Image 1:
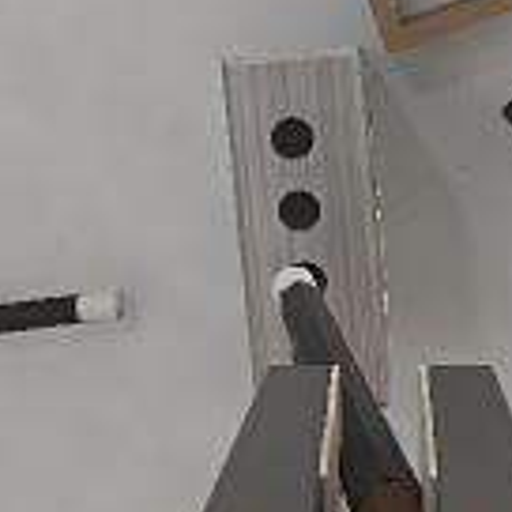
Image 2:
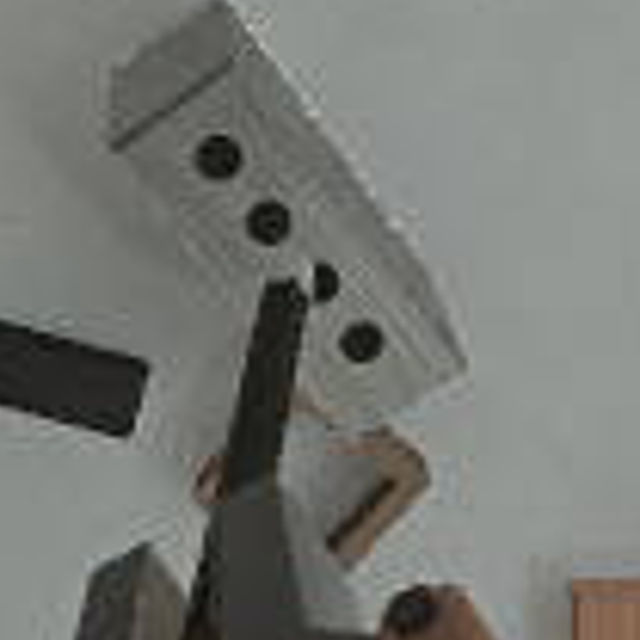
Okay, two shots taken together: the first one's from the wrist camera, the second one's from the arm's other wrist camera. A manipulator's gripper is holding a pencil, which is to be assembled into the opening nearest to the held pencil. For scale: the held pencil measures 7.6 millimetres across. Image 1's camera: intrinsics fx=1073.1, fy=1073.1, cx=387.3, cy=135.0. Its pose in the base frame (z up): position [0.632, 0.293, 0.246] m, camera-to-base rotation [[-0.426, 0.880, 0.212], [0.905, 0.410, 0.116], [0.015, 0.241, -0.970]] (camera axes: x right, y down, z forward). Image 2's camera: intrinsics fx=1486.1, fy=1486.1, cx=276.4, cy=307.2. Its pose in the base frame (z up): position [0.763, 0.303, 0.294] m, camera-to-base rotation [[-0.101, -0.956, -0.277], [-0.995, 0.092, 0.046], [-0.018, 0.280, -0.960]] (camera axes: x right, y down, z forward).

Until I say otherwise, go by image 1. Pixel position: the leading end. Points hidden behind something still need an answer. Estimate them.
(293, 286)

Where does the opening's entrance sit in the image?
(306, 283)

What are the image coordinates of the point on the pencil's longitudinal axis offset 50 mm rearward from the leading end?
(332, 377)

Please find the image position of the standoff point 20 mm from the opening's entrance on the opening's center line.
(297, 307)

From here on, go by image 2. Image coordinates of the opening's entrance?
(268, 223)

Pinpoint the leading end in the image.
(290, 267)

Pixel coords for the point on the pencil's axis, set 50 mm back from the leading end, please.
(255, 440)

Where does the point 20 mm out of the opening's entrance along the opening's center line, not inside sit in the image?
(278, 269)

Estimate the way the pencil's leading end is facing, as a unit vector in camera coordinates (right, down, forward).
[0.10, -0.47, 0.88]

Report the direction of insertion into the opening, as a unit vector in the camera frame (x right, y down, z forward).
[-0.08, -0.41, 0.91]

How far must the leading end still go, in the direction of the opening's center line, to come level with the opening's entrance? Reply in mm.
Hard to tell from this far: about 0 to 22 mm. A closer look would help.

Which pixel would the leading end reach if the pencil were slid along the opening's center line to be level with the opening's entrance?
(282, 232)

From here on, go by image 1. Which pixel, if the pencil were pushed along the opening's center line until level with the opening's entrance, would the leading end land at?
(300, 269)

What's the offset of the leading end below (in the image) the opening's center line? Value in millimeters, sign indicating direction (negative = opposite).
-2.7

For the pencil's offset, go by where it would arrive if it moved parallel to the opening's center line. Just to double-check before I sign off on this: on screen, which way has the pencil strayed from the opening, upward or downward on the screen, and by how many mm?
Upward, 2.7 mm

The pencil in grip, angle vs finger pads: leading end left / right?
Left

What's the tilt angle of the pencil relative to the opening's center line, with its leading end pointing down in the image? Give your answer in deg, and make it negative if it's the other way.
-1.9

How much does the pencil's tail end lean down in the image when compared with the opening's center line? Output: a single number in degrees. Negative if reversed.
1.9

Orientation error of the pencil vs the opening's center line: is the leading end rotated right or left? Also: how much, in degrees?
Left, 11.0°

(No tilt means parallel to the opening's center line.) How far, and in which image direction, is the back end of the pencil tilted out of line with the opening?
11.0° to the right
